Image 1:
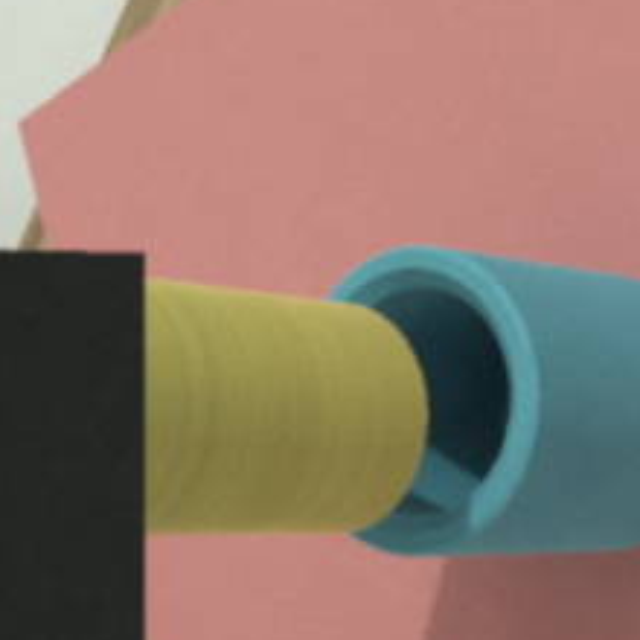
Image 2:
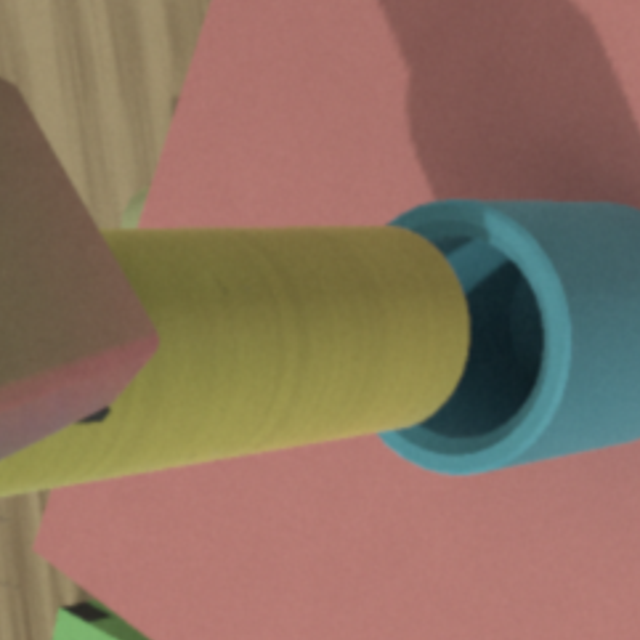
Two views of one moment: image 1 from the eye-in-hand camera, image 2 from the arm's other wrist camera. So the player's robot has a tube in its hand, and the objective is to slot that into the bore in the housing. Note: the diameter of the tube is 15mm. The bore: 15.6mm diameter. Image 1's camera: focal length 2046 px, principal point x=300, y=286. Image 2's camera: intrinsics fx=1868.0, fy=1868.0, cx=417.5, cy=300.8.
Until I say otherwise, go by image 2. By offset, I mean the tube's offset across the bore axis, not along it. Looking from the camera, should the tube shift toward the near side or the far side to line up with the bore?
Near side
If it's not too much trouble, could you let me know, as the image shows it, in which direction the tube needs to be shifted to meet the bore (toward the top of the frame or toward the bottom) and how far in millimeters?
Toward the bottom of the frame, 1 mm
